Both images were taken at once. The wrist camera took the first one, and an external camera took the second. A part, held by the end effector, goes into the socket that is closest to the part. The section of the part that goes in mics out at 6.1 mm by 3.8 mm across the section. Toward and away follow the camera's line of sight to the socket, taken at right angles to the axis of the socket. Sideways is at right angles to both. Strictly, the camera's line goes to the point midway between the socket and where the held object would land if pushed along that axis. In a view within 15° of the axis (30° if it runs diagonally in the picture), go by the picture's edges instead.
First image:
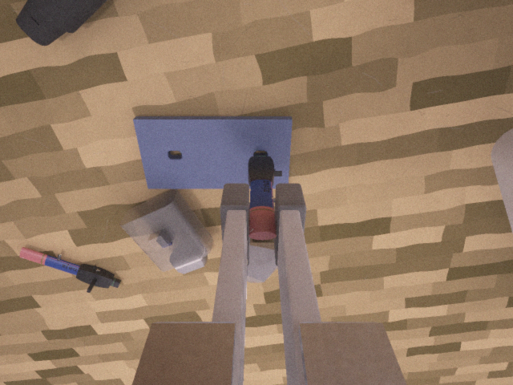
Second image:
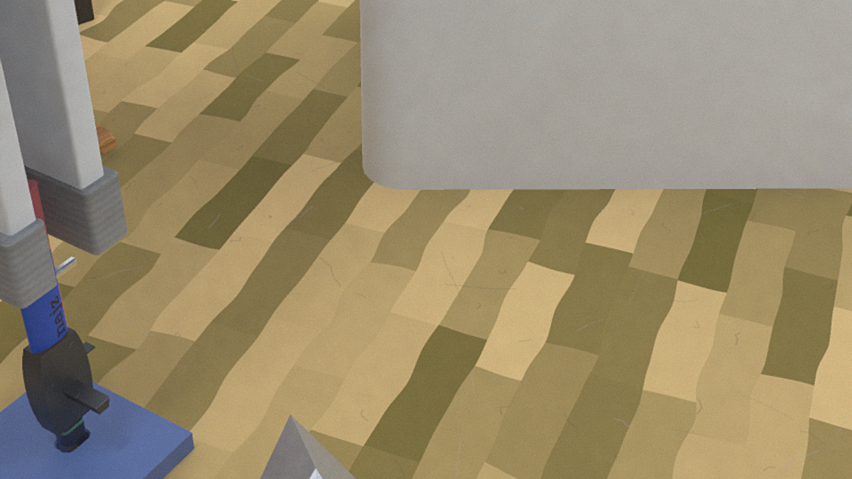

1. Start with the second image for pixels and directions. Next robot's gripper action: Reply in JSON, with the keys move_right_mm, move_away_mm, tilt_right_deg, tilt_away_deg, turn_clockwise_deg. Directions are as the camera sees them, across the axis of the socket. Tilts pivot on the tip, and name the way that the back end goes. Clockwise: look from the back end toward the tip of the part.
{"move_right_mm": 0.0, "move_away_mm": 0.0, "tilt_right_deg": 0, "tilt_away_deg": 0, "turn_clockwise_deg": 0}
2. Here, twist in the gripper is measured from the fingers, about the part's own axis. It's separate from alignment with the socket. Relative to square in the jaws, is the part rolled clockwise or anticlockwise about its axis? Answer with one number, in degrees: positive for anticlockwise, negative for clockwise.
0.0
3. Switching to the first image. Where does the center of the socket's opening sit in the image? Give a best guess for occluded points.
(260, 155)
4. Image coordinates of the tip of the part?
(260, 156)
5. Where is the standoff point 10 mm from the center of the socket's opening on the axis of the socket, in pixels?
(260, 164)
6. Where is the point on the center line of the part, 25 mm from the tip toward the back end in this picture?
(261, 180)
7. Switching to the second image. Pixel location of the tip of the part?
(71, 436)
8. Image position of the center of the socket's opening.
(72, 439)
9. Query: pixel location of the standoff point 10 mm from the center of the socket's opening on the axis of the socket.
(64, 405)
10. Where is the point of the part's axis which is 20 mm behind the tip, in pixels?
(55, 367)
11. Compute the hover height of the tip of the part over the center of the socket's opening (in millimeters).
0.9
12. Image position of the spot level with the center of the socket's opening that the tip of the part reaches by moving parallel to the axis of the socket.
(72, 439)
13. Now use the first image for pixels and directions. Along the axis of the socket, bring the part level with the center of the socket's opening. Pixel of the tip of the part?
(260, 155)
